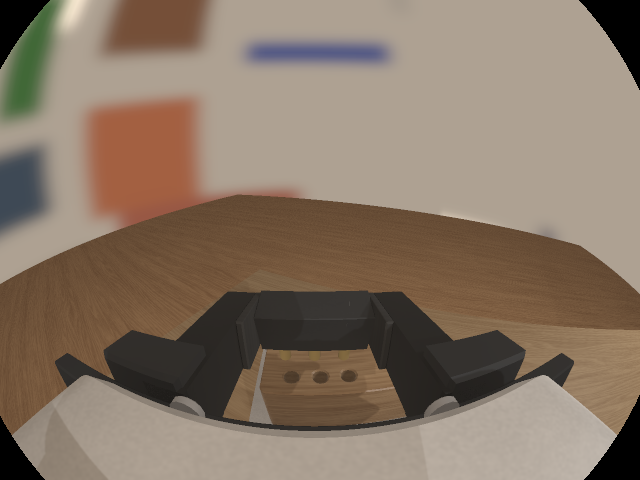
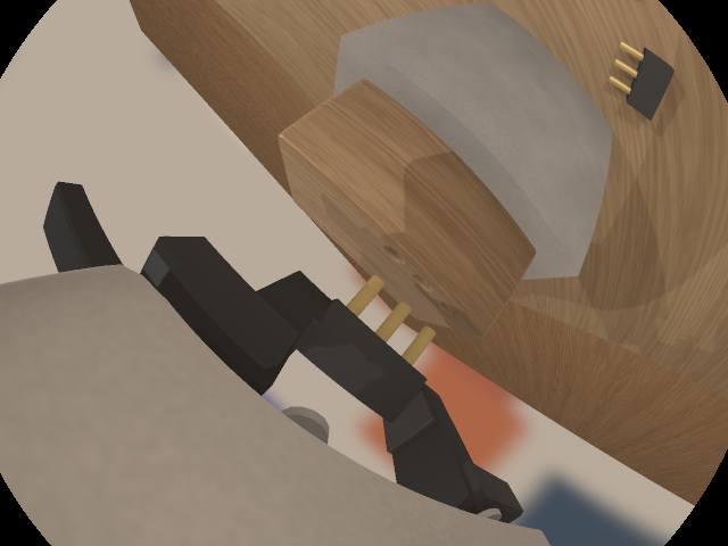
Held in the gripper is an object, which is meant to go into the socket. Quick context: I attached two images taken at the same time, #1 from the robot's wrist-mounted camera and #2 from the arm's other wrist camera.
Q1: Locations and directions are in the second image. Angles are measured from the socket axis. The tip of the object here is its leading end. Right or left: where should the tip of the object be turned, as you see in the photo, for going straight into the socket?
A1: right

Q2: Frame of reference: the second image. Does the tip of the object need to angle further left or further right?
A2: Further right

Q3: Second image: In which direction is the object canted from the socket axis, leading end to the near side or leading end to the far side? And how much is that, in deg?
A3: Far side, 8°

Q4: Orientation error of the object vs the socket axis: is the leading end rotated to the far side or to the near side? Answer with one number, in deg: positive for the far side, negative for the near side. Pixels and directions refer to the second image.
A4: 8

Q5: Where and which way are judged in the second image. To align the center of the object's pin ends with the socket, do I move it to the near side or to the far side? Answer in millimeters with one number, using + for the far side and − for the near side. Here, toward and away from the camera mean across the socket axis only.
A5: -5.6

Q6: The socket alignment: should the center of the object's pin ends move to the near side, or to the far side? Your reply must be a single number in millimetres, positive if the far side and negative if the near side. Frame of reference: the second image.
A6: -5.6

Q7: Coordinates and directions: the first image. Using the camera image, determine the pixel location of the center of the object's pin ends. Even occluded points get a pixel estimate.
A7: (314, 356)

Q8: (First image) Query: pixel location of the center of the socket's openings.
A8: (320, 376)

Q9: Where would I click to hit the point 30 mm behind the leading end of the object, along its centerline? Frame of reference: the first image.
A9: (314, 307)

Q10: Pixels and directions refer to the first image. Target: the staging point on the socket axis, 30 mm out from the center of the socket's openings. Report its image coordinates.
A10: (322, 325)

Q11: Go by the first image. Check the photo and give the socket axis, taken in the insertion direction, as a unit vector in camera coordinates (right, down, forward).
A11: [-0.01, 0.93, 0.36]

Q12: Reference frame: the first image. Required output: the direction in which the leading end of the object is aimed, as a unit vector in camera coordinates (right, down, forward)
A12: [0.00, 0.87, 0.49]

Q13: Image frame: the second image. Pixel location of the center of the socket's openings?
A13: (422, 283)

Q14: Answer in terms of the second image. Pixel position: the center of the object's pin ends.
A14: (405, 306)

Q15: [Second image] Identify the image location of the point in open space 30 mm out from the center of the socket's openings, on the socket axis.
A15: (354, 358)

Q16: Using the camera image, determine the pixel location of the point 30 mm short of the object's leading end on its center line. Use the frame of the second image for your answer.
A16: (343, 380)

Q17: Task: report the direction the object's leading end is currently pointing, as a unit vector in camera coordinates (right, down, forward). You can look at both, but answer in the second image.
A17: [0.64, -0.71, 0.28]

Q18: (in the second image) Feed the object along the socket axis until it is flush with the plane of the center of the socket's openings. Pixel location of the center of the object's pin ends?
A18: (420, 288)

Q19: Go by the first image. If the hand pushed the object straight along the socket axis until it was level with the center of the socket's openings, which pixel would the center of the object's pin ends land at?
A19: (314, 367)
